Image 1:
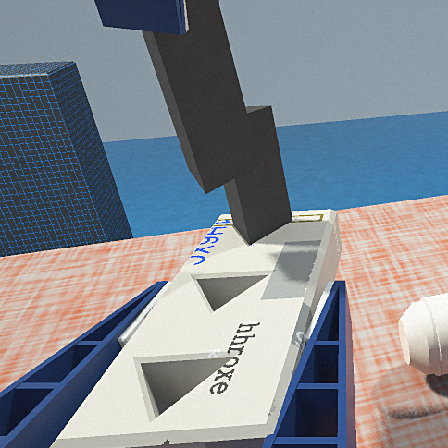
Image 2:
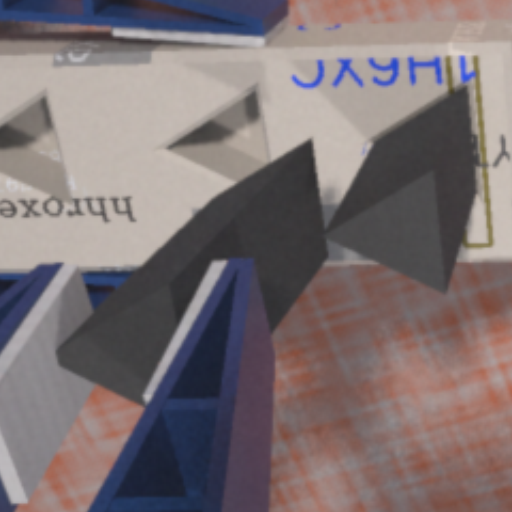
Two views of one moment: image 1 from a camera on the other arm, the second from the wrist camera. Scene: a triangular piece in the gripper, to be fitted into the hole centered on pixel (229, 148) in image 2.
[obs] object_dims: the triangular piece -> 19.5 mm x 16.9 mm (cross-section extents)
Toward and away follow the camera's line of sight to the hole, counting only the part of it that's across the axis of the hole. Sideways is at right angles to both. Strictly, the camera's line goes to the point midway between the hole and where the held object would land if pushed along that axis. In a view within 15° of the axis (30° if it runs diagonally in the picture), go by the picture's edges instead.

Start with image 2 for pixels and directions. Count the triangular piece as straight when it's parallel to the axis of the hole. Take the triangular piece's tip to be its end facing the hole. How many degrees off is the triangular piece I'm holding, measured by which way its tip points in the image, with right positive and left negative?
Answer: 4.6°
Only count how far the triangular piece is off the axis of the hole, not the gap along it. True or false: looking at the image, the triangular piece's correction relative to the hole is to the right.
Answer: False
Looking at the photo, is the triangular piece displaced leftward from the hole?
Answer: No
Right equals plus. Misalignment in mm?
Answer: 15.9 mm
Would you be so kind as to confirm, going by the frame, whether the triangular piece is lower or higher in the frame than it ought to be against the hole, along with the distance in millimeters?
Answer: Higher, 1.5 mm
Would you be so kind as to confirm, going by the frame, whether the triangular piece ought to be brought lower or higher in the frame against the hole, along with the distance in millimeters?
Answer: Lower, 1.5 mm
